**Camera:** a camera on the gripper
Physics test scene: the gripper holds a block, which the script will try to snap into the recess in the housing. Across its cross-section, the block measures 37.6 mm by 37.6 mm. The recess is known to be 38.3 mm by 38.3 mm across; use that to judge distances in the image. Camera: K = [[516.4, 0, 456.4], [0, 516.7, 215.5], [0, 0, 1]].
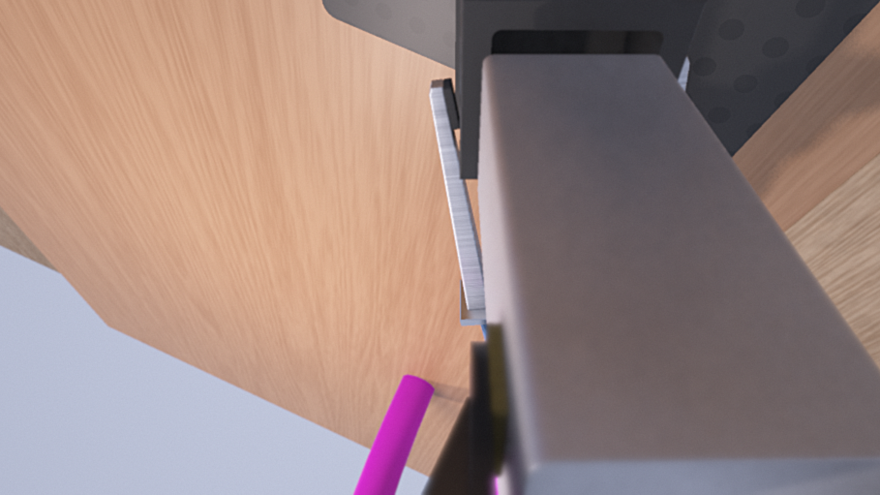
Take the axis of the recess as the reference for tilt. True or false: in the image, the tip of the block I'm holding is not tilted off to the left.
False
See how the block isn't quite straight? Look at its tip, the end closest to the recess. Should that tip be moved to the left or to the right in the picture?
Right
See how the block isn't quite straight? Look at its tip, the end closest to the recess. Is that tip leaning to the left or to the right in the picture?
Left
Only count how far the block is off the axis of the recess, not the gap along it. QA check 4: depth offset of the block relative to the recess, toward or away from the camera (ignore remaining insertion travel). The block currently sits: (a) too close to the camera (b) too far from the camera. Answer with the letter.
a
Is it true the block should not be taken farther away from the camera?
No
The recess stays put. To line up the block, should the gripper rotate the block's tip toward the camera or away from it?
Rotate the tip 4° toward the camera.
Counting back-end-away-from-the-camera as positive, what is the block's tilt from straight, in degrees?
-4 degrees
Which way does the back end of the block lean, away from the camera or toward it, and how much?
Toward the camera, 4 degrees.
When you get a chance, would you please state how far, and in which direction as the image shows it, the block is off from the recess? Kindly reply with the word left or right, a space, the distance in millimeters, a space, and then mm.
left 2.4 mm
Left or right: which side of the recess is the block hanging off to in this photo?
left
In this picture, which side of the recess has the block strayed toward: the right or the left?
It has strayed toward the left.
